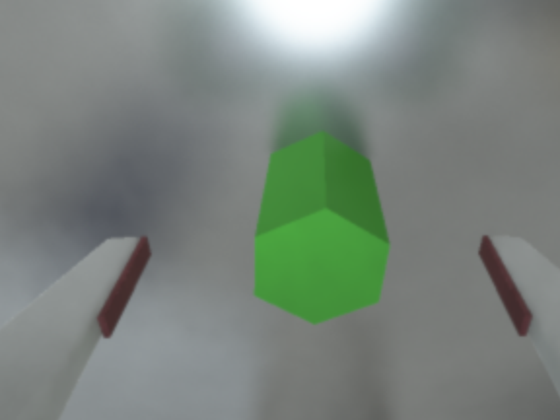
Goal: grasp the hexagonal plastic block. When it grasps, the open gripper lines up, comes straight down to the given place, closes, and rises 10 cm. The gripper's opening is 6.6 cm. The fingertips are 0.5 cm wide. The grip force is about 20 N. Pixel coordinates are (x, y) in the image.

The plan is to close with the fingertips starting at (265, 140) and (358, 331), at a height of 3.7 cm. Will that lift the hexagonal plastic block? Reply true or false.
true
